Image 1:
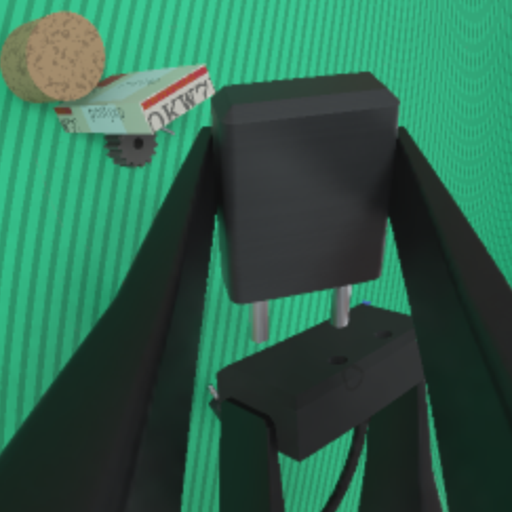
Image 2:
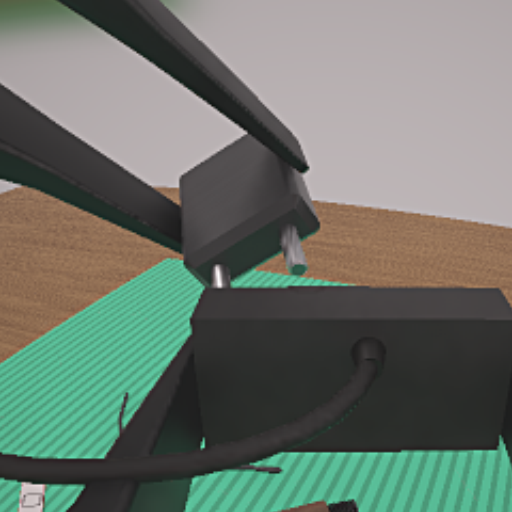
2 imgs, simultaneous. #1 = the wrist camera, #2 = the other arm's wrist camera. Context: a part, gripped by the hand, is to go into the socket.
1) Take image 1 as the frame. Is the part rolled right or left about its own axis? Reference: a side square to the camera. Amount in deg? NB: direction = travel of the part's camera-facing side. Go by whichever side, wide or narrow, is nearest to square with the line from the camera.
right, 17 degrees
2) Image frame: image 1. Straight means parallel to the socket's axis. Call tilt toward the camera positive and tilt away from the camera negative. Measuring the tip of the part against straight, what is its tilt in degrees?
-21°
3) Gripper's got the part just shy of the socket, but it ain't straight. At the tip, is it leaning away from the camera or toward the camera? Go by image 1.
Away
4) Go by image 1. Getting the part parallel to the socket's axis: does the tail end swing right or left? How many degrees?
left, 5 degrees
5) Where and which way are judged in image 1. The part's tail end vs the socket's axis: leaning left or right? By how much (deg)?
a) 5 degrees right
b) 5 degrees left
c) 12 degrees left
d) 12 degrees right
a
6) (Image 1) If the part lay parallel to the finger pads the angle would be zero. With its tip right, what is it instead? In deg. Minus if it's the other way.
0
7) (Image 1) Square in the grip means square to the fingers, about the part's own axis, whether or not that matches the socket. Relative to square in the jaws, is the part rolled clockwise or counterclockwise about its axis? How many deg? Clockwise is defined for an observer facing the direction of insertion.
counterclockwise, 15 degrees
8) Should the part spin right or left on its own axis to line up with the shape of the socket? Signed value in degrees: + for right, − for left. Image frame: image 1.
30
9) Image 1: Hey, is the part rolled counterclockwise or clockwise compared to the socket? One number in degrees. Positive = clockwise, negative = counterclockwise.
30
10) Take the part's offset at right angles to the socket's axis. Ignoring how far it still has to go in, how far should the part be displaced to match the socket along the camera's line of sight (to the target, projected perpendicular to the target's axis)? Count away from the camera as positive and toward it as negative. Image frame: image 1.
+16 mm
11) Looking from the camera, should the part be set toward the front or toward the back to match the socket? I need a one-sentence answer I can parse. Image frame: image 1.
It should be set toward the back.
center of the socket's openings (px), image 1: (361, 346)
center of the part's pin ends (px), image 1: (299, 330)
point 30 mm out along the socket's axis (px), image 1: (358, 236)
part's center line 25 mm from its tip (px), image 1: (302, 244)
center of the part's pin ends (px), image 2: (261, 291)
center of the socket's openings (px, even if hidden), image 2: (363, 312)
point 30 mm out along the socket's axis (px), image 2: (357, 261)
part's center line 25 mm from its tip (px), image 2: (247, 227)
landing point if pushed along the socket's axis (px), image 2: (255, 315)
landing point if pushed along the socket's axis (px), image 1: (302, 377)
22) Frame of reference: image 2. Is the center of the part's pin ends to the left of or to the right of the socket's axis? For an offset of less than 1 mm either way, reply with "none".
left
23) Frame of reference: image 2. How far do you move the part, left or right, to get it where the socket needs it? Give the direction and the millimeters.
22 mm right
